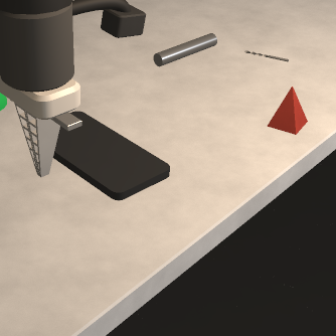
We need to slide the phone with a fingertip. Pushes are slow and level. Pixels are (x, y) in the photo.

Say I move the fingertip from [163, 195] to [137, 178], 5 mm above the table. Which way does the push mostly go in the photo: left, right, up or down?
left

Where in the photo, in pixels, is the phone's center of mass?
[96, 152]

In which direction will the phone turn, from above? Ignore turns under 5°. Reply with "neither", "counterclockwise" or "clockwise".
neither
